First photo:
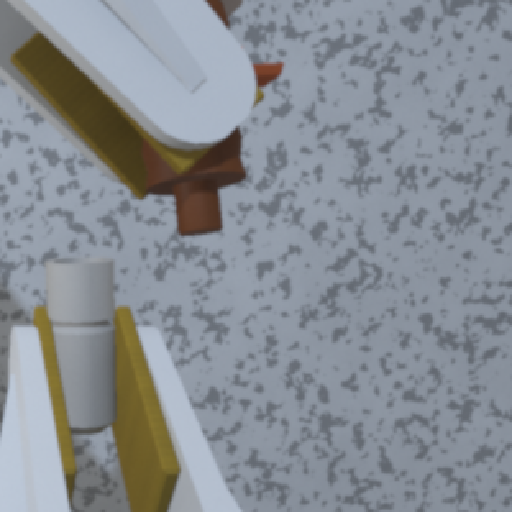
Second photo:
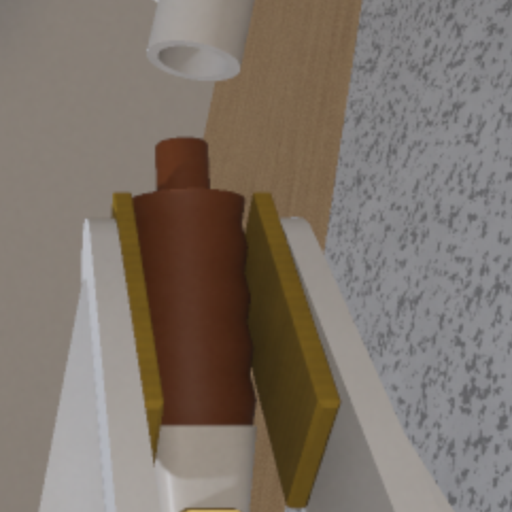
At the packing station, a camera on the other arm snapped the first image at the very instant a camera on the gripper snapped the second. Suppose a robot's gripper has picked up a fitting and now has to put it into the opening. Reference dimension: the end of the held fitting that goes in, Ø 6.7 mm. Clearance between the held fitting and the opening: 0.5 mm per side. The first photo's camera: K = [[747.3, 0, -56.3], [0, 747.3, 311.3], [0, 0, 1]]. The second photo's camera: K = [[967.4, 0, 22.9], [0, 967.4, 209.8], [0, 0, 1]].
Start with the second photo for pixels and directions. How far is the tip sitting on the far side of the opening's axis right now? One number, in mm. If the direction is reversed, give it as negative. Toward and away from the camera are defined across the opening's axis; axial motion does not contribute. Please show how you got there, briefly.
The second photo: tip at [181, 144], opening at [192, 61]
The first photo: tip at [200, 232], opening at [79, 260]
Let g be the gap along the axis, d the offset away from the second photo's camera, and s the offset to the right in the second photo
s ≈ 0.7 mm
In the second photo it looks 10.5 mm out along the axis: 0.92 g + 0.39 d = 10.5
In the first photo it looks 18.9 mm across the axis (right is positive): 0.93 d - 0.37 s = 18.9
Solving: g = 2.7 mm, d = 20.6 mm
Answer: 20.6
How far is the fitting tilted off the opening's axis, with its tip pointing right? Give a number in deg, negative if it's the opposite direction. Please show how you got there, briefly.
Tip at [181, 144]
30 mm back along its center line: [191, 382]
If it were straight, that would be at [131, 375]
The difference has a component of 60.1 px right
At about 8.37 px/mm, that's 60.1 / 8.37 = 7.2 mm
Its rear end leans asin(7.2 / 30) = 14° that way, so its tip points left
Answer: -14
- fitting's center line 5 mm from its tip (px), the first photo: [197, 201]
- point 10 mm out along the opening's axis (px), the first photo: [77, 193]
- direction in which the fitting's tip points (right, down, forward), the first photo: [0.08, 0.99, -0.07]
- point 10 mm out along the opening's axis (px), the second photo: [174, 148]
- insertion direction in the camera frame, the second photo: [0.23, -0.95, 0.21]
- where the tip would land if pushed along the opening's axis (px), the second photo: [185, 124]
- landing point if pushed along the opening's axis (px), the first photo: [200, 250]
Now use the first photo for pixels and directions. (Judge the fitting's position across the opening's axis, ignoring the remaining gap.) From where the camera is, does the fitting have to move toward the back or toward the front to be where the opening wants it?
front
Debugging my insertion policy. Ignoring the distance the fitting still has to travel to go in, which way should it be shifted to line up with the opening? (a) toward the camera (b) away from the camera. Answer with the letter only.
a
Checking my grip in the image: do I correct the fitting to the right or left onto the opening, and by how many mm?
Left, 18.1 mm
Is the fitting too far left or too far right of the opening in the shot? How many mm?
Right, 18.1 mm
